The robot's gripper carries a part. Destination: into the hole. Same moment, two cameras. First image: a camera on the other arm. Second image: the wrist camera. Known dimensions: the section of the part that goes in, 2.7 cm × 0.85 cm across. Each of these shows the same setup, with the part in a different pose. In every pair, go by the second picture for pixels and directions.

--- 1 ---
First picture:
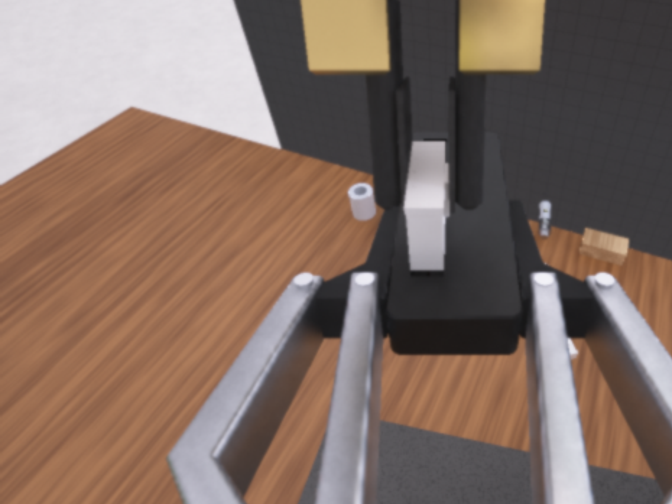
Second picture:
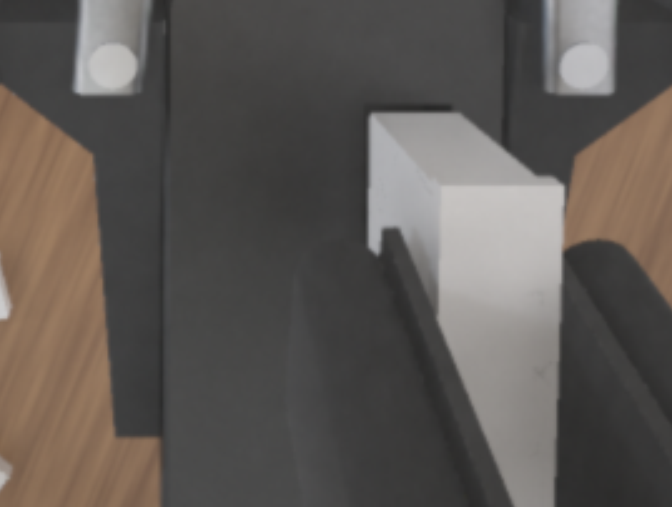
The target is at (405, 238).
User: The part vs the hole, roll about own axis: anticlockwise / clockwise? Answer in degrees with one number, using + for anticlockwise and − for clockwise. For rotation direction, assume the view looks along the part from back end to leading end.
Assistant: 0.0

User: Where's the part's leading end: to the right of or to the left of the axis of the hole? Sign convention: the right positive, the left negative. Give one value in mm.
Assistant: -0.1

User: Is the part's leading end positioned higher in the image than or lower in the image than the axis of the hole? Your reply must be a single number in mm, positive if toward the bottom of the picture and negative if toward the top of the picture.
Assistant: 0.0
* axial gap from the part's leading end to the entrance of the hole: 2.1 mm

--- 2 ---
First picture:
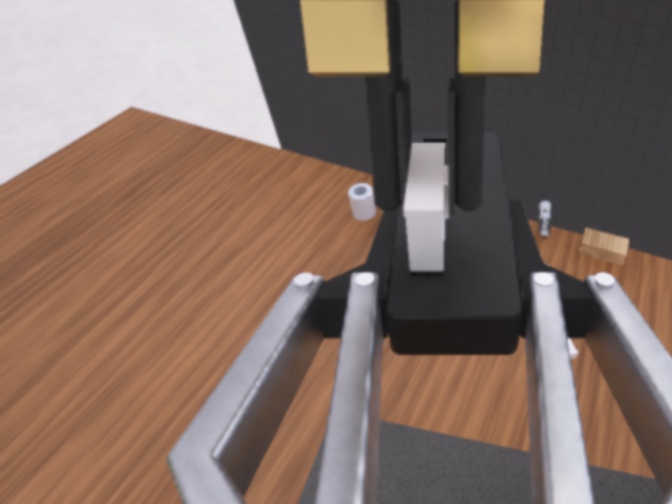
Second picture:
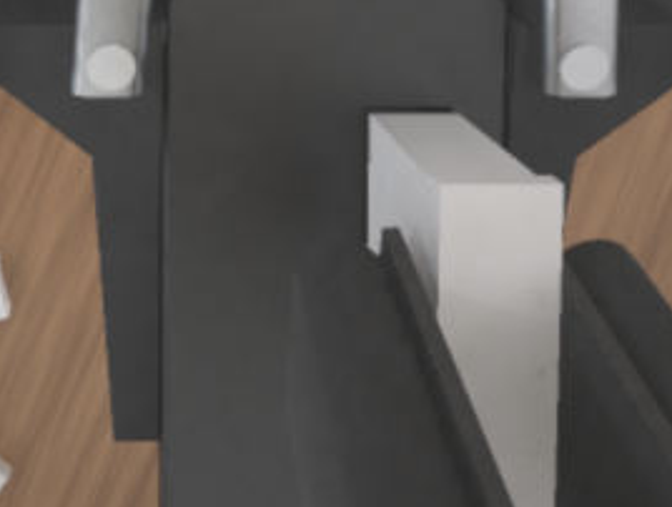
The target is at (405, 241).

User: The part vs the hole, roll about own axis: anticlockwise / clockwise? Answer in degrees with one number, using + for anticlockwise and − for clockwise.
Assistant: 0.0

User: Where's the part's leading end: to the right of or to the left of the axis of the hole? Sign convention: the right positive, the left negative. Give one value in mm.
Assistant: 0.0

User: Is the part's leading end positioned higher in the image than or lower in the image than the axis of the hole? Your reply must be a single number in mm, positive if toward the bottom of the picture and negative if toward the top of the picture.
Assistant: 0.0
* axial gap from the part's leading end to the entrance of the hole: 1.7 mm

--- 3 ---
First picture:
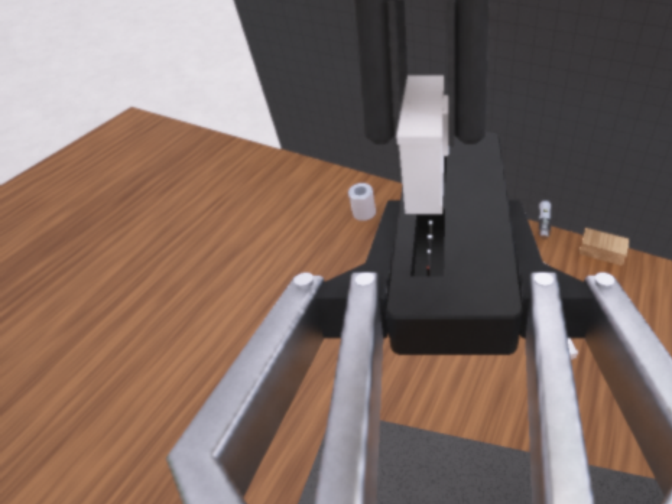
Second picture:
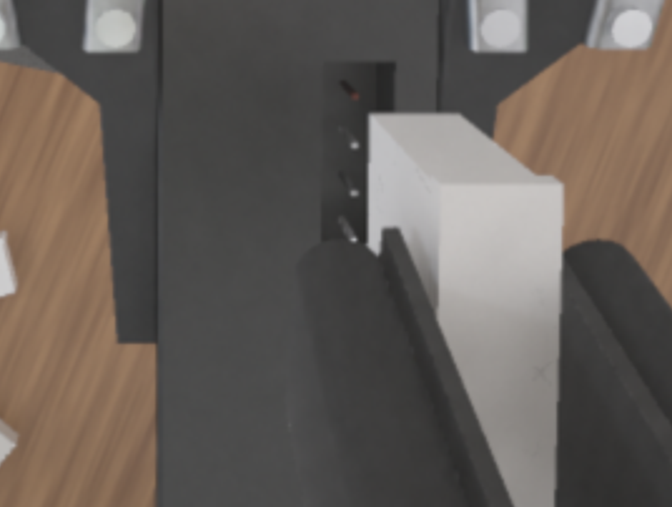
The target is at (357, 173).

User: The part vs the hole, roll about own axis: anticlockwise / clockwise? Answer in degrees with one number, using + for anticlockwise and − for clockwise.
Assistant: 0.0

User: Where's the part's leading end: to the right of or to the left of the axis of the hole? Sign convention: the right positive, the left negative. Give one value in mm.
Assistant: 0.0

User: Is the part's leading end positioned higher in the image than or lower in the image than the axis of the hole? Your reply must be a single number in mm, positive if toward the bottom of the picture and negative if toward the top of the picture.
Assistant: 0.0
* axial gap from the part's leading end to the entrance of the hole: 21.5 mm

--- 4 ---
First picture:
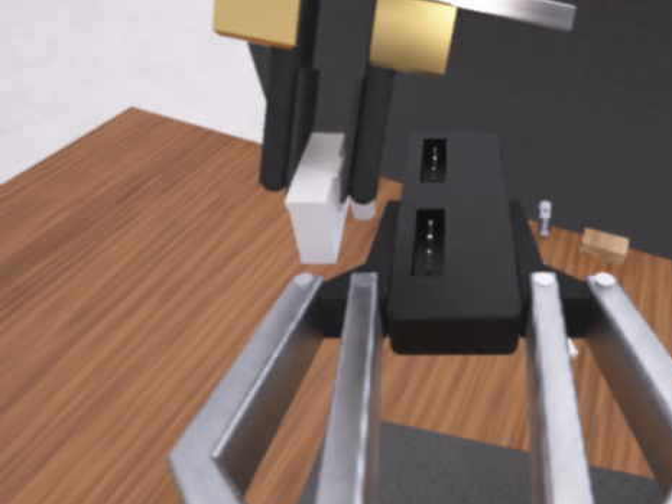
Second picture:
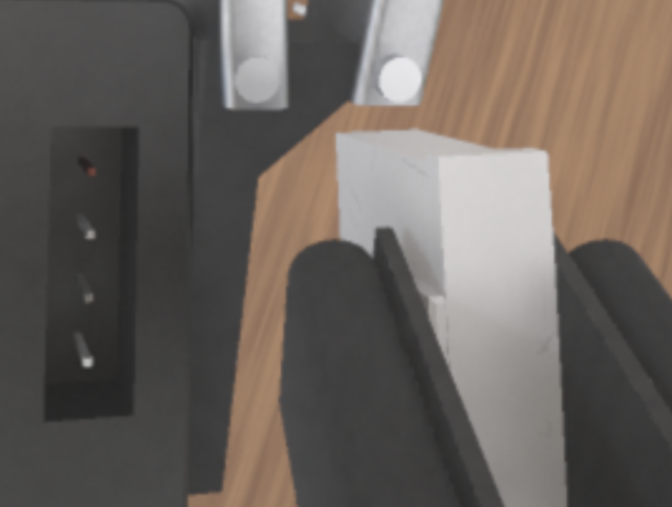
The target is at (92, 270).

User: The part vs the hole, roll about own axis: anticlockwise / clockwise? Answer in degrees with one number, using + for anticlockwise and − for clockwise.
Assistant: 2.0

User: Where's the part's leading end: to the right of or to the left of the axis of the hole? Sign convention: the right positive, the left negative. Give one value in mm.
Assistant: 27.8
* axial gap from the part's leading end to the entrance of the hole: 4.9 mm

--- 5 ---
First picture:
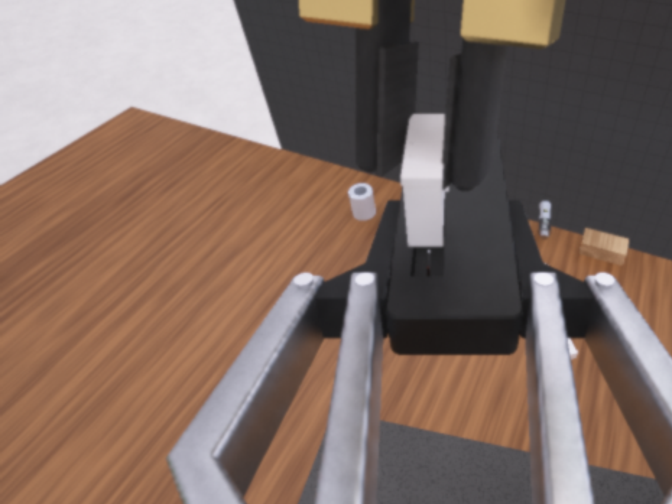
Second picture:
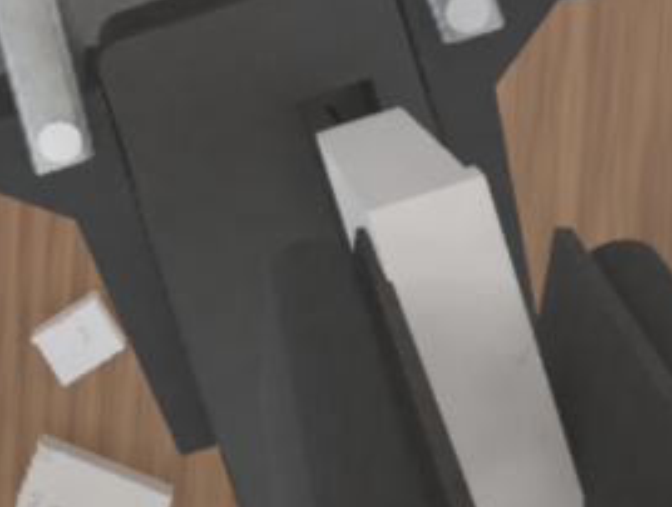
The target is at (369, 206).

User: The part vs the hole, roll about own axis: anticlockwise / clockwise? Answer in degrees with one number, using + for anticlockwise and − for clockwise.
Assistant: 0.0

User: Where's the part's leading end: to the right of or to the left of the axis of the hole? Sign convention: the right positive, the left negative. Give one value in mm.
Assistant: 0.0

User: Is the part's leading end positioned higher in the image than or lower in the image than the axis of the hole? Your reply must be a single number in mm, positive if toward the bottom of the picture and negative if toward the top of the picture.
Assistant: 0.0
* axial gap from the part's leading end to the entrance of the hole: 10.8 mm
